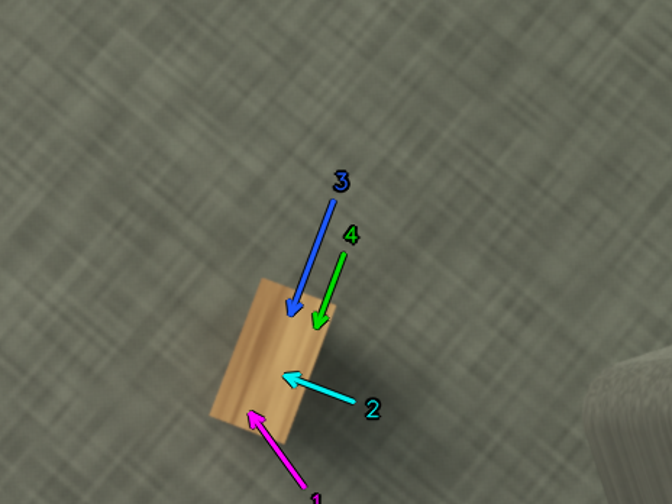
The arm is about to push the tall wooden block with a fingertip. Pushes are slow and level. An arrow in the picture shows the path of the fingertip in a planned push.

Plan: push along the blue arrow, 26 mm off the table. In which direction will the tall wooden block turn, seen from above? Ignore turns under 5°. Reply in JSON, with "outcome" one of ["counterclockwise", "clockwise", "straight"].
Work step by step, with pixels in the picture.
The push goes from (333, 201) to (290, 313).
In the picture, it goes mostly down.
The center of mass is at (270, 366).
The push's line passes through the center of mass.
Pushing down, through the center of mass, slides it with almost no turn.
Answer: {"outcome": "straight"}
